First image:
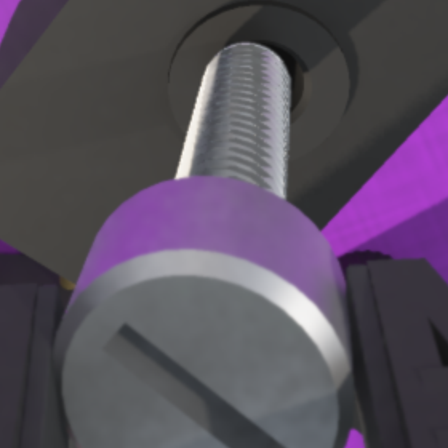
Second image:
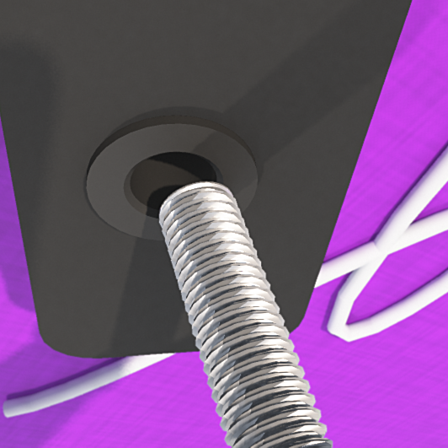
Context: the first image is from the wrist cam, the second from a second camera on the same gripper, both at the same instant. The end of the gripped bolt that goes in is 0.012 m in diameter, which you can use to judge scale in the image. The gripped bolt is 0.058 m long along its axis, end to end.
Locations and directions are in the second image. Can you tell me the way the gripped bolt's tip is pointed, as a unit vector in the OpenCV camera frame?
[-0.34, -0.73, 0.59]

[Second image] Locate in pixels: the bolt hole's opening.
(174, 187)

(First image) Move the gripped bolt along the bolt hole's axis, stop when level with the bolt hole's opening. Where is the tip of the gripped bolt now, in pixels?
(245, 70)

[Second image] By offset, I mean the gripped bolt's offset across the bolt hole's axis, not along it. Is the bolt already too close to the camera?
No

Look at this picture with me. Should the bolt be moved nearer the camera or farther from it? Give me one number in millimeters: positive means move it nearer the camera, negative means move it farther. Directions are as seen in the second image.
+2 mm

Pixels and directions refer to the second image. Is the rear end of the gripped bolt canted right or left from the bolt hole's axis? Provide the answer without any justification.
Right

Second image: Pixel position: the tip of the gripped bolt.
(196, 206)

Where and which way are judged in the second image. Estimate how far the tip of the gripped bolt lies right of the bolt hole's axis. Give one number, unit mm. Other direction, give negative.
3

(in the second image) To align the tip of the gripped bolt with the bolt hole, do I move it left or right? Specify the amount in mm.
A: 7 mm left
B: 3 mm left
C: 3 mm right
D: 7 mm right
B

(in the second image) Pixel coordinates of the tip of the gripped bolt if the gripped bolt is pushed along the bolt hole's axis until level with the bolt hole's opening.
(194, 192)

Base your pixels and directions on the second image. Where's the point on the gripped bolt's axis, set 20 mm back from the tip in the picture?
(234, 316)

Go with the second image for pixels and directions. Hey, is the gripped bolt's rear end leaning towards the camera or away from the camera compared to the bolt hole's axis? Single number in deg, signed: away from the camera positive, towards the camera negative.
1.7

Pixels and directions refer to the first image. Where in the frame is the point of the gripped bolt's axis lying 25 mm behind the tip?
(233, 173)

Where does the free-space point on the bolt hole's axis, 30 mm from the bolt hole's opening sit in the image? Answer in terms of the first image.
(281, 231)

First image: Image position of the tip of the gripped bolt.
(247, 81)

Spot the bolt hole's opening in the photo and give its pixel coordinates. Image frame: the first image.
(258, 88)

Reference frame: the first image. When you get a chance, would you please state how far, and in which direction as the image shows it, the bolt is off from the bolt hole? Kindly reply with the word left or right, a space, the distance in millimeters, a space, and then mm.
left 1 mm
